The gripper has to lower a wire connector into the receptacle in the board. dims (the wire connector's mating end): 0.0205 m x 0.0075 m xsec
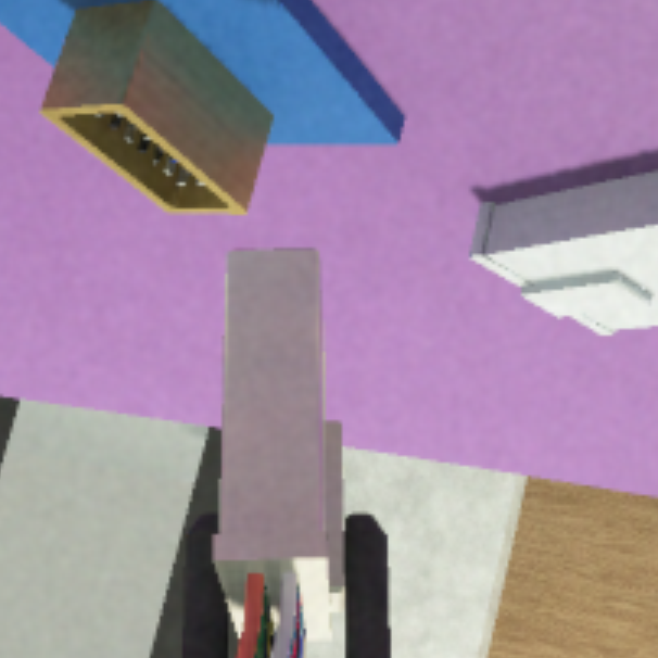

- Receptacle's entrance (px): [147, 163]
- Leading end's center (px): [279, 310]
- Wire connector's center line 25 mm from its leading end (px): [278, 586]
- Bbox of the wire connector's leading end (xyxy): [225, 245, 325, 365]
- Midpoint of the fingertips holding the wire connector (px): [286, 526]
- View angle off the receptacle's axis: 68°
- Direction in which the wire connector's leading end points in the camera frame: [0.00, -0.94, 0.35]
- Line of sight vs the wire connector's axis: 60°
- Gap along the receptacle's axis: 15.4 mm
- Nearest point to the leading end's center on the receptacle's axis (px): [104, 305]
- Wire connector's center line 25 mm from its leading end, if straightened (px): [207, 590]
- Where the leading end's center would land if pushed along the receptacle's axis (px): [320, 154]

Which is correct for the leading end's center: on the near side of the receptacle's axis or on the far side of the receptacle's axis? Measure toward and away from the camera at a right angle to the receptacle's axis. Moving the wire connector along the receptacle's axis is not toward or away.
Near side

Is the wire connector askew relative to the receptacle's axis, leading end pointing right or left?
Left

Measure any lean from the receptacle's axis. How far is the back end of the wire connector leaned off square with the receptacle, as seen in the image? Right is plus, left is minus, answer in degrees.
11°

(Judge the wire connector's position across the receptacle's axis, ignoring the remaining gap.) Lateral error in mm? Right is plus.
15.5 mm

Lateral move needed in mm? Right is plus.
-15.5 mm

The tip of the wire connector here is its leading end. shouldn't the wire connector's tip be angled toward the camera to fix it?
yes

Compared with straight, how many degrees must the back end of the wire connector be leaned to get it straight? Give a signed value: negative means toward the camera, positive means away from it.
+15°

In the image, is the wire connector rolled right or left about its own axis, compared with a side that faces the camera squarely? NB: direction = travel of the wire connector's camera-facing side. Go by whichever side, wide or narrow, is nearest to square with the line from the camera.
Left

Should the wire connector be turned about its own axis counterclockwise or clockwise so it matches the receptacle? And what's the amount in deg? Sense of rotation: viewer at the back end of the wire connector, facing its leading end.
Counterclockwise, 24°

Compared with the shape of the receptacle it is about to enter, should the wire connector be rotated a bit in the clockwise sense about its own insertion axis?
No
